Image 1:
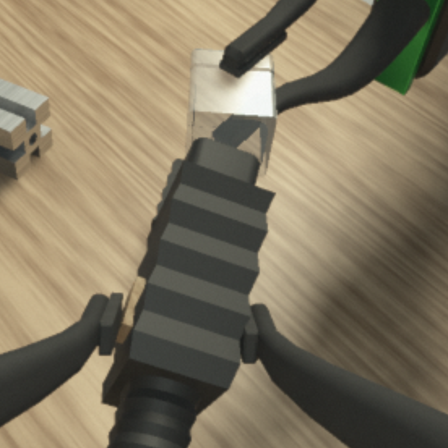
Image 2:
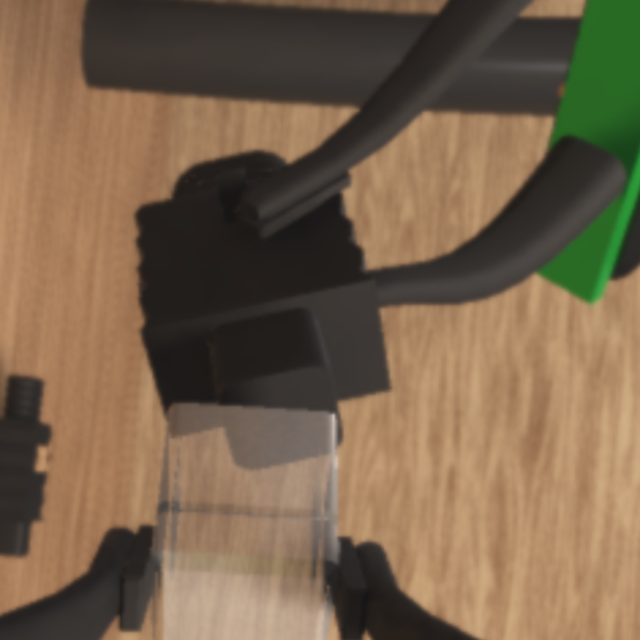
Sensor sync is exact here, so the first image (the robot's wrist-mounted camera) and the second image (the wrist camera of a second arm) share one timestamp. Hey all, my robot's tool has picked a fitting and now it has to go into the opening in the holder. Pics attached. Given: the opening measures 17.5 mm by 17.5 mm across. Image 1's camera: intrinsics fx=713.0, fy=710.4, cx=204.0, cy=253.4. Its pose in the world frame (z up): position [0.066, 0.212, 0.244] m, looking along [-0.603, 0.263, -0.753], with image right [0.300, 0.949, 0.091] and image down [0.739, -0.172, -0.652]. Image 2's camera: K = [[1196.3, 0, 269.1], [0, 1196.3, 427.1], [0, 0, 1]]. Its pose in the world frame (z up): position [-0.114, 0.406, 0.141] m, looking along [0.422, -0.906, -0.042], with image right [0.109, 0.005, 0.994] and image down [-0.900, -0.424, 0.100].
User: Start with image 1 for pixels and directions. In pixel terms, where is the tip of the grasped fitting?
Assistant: x=220, y=164
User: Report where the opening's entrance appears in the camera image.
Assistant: x=228, y=145
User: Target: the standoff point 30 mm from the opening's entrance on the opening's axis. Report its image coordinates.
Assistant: x=227, y=245
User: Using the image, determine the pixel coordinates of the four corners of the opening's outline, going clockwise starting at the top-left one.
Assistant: x=194, y=115, x=270, y=121, x=260, y=173, x=190, y=168
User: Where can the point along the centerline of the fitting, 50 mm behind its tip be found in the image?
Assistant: x=166, y=368
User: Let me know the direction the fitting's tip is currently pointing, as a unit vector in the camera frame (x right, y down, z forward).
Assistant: [0.22, -0.85, 0.49]
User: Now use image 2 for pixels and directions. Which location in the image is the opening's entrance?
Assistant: x=249, y=463
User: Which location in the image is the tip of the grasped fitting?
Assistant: x=281, y=420
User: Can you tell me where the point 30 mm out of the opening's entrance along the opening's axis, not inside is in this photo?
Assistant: x=257, y=309
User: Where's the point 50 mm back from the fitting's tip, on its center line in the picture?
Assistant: x=245, y=247
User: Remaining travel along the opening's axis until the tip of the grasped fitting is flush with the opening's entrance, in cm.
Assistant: 1.03 cm
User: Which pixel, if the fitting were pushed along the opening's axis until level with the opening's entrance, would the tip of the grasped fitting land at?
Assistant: x=280, y=477
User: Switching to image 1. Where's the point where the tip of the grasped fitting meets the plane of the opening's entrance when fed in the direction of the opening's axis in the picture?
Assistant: x=220, y=132
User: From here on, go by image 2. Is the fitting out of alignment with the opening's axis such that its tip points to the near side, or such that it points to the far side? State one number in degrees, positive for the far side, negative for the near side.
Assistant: -10.4
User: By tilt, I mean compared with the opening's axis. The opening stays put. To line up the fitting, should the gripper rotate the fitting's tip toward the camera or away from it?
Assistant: Rotate the tip 10.4° away from the camera.
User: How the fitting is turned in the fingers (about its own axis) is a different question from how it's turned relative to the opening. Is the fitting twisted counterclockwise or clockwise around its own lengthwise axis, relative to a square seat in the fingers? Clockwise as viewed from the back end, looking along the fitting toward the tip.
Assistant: clockwise
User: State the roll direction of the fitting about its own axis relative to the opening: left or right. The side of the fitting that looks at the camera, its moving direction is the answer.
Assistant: left
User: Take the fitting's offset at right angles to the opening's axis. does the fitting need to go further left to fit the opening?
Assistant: yes
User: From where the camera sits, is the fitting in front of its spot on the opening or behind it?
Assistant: behind
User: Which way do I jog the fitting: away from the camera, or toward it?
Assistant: toward
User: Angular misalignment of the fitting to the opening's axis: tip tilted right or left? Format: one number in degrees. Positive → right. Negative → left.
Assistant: +7.7
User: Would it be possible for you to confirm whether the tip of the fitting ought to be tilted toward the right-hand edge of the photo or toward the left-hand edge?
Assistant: It ought to be tilted toward the left-hand edge.
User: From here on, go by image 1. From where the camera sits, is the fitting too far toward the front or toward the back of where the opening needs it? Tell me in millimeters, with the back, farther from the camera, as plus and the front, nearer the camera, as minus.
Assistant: -4.3 mm
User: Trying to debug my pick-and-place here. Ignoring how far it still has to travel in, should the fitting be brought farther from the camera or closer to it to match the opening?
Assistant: Farther
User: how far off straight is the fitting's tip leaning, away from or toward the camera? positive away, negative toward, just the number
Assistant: -6.6°
